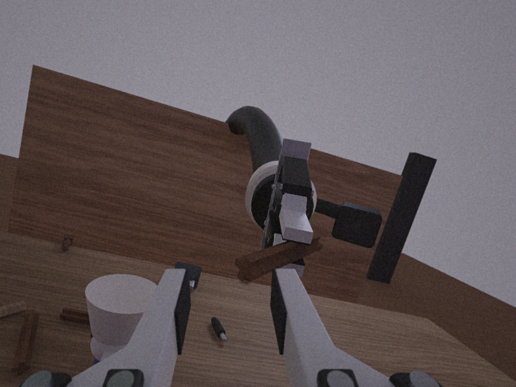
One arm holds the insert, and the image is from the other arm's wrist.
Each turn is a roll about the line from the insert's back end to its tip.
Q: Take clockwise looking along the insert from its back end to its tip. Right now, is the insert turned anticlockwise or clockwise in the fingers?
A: anticlockwise
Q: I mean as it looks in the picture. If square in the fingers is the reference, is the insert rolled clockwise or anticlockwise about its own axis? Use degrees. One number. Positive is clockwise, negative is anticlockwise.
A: 16
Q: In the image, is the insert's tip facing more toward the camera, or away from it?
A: toward
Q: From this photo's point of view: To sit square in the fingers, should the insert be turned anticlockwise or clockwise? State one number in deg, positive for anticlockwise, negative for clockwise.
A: 16
